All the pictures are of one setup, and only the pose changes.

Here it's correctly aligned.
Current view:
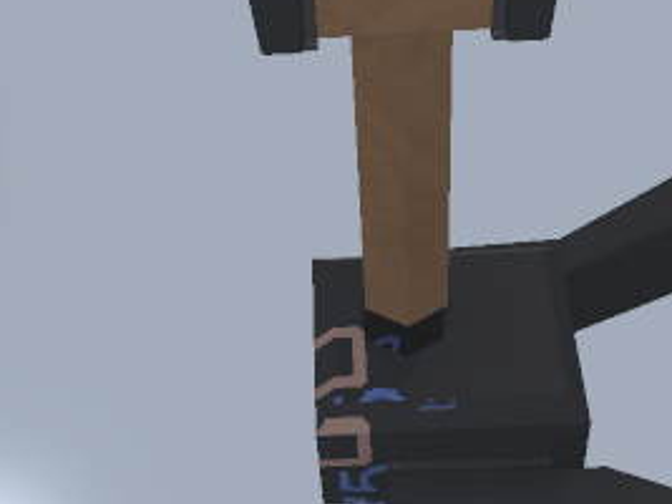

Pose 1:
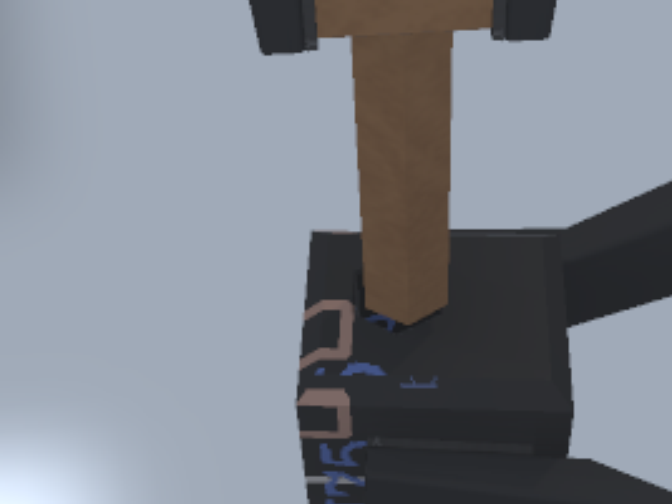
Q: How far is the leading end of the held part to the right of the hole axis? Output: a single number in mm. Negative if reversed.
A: +1.0
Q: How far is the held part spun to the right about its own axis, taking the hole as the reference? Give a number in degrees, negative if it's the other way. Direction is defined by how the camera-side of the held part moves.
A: +4.9
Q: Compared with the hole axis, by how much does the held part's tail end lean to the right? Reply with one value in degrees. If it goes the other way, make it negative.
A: 0.0
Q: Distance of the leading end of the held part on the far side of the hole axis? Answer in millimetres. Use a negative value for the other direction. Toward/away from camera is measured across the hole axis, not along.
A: -1.1
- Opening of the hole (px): (396, 292)
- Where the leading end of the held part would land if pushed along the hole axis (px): (405, 300)
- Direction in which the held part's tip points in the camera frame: [0.06, 0.71, 0.70]

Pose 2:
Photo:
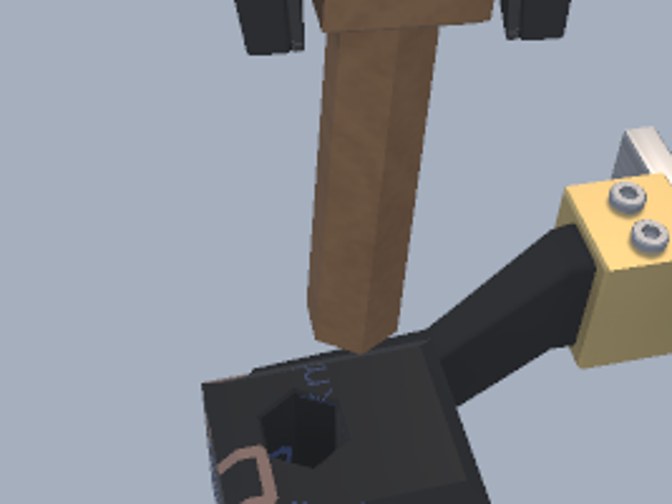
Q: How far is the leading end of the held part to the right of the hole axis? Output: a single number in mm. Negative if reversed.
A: +5.7
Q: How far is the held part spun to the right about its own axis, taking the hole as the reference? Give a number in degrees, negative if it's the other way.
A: -2.0
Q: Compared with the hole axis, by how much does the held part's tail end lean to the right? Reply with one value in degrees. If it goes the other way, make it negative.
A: +3.6
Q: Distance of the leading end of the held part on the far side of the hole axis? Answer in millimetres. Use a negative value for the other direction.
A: +1.2
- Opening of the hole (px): (303, 428)
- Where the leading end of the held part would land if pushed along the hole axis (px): (350, 419)
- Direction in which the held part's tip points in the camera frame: [-0.05, 0.78, 0.63]

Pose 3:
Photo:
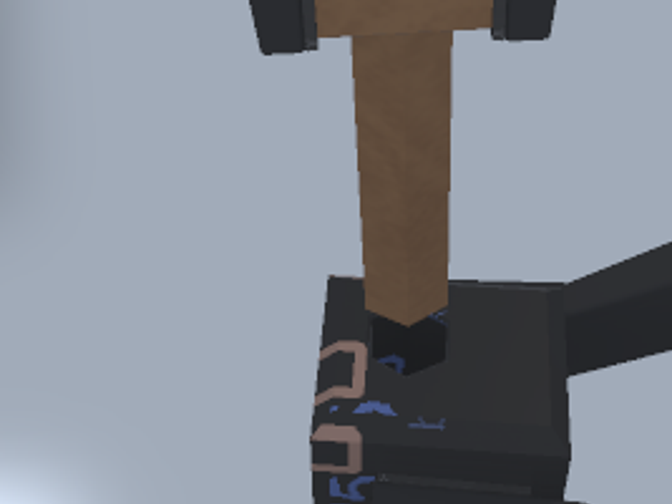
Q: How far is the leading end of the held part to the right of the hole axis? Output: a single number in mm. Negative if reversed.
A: -0.6
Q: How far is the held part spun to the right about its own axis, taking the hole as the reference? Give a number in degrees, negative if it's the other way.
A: +6.4
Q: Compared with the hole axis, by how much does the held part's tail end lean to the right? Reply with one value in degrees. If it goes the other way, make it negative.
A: -1.8
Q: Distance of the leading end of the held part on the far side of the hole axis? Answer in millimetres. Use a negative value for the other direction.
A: -3.8
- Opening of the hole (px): (408, 337)
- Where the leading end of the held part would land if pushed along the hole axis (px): (402, 362)
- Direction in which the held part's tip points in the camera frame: [0.06, 0.71, 0.70]

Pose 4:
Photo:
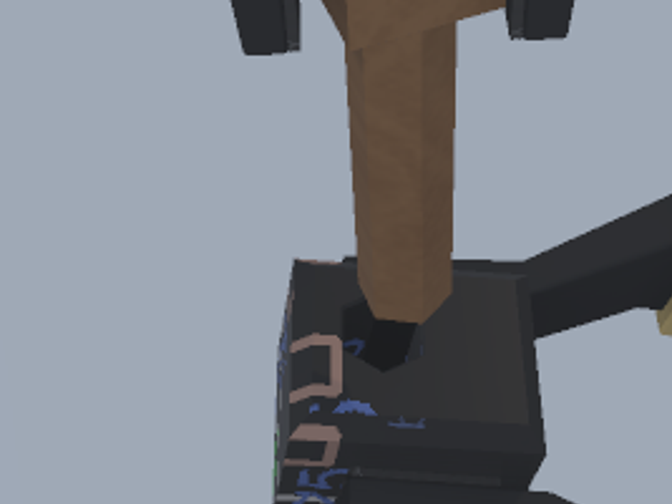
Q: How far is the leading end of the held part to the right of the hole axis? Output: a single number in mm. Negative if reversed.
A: +1.1
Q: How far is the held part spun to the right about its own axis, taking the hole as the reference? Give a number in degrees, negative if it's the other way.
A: +19.9
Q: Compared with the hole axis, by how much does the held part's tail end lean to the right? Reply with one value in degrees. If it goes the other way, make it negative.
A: -10.5
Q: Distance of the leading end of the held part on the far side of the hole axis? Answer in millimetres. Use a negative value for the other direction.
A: -1.4
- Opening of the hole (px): (382, 330)
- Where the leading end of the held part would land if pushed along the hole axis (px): (388, 342)
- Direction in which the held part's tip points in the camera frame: [0.06, 0.71, 0.70]

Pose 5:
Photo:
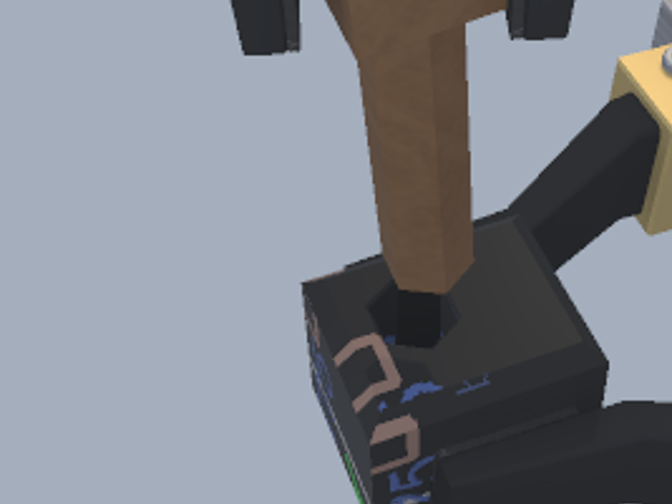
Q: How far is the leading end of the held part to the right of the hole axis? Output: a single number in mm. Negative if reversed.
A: +1.7
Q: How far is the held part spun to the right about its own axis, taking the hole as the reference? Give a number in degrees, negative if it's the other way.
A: +0.3
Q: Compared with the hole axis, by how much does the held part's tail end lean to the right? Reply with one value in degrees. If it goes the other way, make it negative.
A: -2.6
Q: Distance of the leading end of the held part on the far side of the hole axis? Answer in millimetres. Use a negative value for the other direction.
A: -0.2
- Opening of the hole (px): (413, 311)
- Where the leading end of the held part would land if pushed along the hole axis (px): (427, 313)
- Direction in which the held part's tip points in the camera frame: [0.11, 0.64, 0.76]

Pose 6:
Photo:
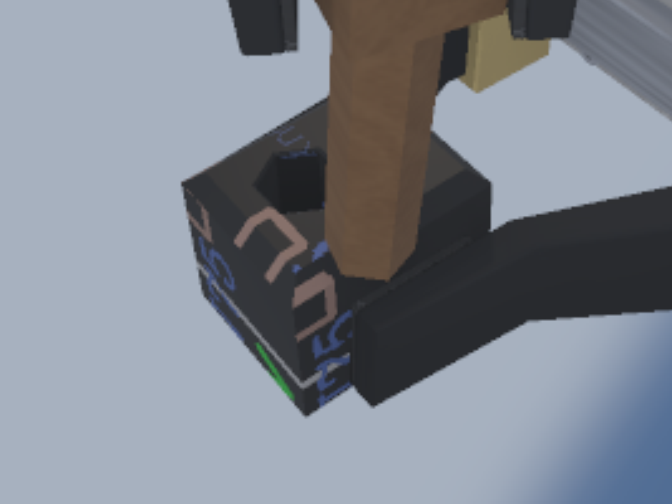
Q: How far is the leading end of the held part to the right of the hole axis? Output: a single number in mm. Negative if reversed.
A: +7.8
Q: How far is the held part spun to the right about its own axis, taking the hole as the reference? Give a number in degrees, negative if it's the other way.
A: -13.7
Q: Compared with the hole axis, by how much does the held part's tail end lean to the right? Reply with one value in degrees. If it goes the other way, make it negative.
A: +3.6
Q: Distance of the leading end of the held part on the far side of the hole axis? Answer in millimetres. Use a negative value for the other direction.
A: -11.6
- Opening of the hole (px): (299, 180)
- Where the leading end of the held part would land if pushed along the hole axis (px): (369, 248)
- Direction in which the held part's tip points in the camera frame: [-0.01, 0.61, 0.79]

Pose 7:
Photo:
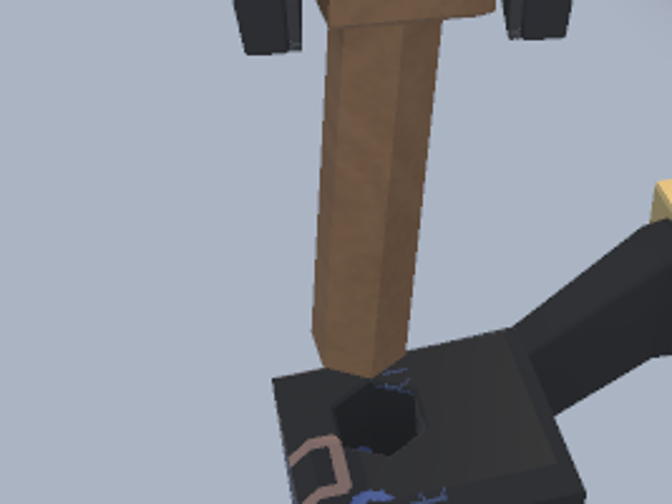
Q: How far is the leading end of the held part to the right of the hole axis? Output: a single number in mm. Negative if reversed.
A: -1.5
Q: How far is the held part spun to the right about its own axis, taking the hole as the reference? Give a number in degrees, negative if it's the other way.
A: +3.0
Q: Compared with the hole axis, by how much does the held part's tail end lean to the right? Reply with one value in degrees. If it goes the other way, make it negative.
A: +7.8
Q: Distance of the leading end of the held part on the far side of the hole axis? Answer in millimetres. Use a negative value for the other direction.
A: +1.5
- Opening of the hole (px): (378, 416)
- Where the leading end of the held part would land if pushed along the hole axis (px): (365, 407)
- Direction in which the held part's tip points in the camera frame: [-0.04, 0.83, 0.56]
